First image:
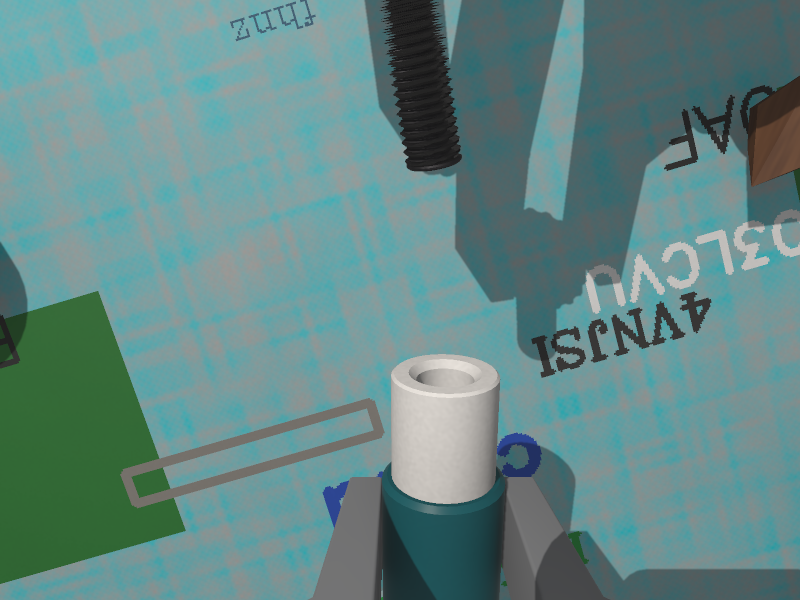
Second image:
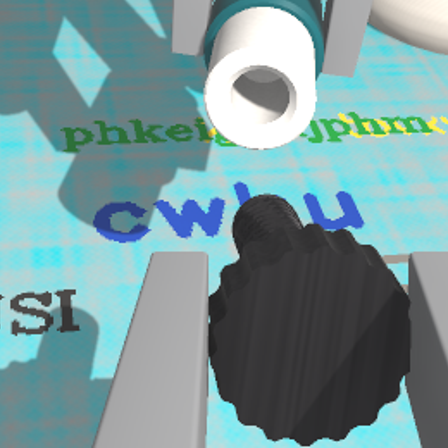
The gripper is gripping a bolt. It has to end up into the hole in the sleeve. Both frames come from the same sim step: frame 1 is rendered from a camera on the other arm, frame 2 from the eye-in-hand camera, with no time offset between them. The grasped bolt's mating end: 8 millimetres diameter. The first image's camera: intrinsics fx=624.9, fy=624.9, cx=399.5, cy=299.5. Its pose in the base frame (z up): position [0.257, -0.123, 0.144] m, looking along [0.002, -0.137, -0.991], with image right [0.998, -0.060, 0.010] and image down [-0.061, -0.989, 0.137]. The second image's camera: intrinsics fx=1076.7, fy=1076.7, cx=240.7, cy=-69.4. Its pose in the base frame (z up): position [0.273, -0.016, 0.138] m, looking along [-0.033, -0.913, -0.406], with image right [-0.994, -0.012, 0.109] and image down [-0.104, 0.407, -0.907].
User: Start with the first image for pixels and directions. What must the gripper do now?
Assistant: Swing the bolt's rear end 9 deg to the right and 11 deg further from the camera, pivoting on its tip. Shift the bolt 2 mm to the right and 1 mm nearer to the camera. Then guide it straight in.
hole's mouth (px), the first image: [445, 372]
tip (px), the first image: [434, 163]
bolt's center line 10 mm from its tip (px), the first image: [422, 88]
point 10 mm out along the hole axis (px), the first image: [446, 307]
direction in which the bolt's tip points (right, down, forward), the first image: [0.18, 0.89, 0.43]
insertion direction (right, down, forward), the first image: [0.00, 0.96, 0.27]
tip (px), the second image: [264, 225]
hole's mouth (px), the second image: [259, 100]
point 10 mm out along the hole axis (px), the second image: [256, 131]
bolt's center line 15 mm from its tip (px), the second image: [288, 283]
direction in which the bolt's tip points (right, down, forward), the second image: [-0.14, -0.13, 0.98]
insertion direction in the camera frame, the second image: [0.05, -0.27, 0.96]
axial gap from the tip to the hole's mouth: 30 mm
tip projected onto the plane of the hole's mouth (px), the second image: [271, 112]
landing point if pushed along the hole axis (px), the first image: [431, 368]
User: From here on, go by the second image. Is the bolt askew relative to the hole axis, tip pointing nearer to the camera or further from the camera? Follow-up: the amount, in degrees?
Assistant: 9 deg further
